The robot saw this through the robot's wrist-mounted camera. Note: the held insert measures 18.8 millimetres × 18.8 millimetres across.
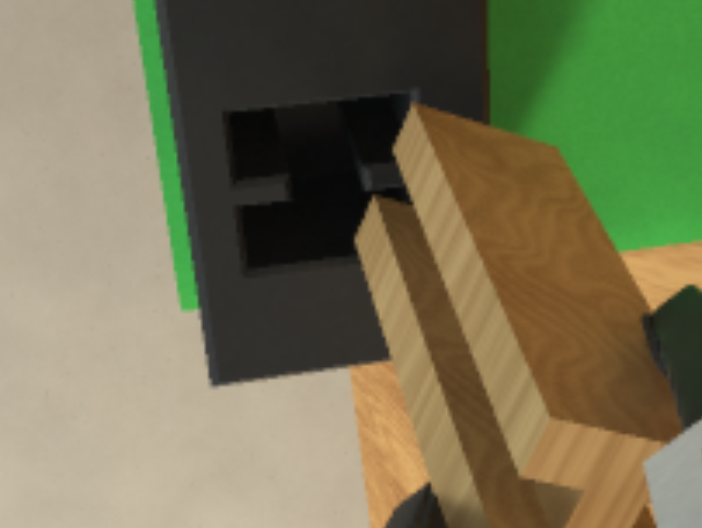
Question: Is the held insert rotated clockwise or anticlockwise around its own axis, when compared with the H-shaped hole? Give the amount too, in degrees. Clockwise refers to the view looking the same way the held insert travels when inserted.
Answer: 25° clockwise
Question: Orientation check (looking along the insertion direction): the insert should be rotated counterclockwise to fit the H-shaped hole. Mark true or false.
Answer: True
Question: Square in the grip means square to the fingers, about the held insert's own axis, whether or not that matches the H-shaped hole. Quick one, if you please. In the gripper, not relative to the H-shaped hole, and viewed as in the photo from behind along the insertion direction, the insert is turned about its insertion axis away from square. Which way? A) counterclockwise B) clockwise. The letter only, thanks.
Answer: A
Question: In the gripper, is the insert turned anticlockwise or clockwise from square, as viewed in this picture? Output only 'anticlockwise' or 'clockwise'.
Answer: anticlockwise
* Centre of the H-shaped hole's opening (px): [328, 185]
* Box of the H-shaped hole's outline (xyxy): [232, 97, 418, 270]
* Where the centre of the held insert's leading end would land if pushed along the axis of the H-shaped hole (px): [444, 168]
